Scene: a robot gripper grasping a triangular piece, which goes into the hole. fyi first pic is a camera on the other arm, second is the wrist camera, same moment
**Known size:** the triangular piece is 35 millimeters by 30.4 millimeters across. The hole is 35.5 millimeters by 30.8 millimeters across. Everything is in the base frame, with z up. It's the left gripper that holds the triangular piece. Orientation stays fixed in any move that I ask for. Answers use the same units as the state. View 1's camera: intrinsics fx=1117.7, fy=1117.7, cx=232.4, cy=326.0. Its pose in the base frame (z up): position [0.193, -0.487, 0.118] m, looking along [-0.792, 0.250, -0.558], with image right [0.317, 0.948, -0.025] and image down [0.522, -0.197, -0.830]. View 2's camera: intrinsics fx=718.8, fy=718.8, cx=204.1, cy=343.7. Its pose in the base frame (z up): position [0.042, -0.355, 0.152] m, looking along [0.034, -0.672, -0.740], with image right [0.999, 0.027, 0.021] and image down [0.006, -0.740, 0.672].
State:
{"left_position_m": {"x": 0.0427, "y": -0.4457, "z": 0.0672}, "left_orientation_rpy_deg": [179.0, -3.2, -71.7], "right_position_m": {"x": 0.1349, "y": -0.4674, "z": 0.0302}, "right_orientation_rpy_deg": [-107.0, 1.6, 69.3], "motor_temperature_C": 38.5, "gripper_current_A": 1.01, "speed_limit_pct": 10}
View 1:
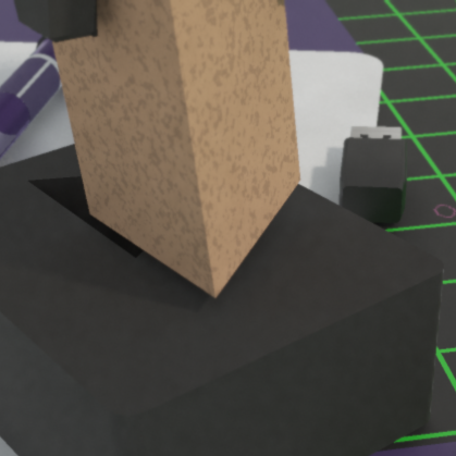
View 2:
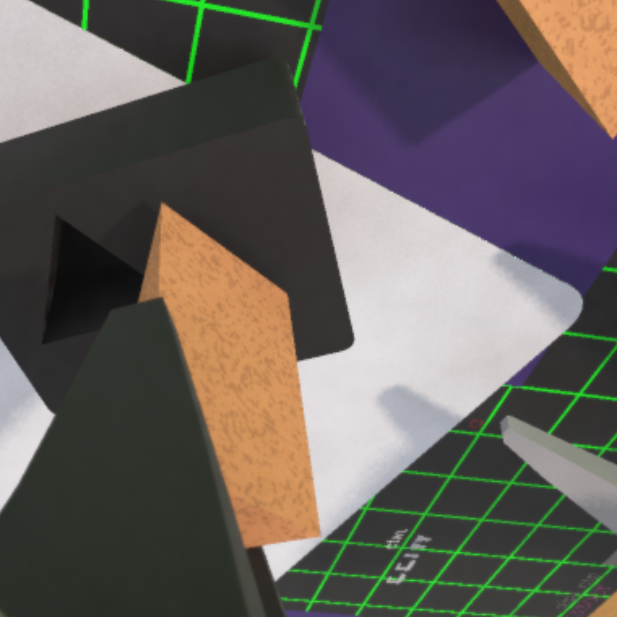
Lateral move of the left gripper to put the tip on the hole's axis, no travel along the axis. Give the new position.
{"x": 0.0218, "y": -0.4524, "z": 0.0672}
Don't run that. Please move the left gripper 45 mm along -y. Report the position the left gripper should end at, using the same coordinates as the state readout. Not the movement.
{"x": 0.0427, "y": -0.4907, "z": 0.0672}
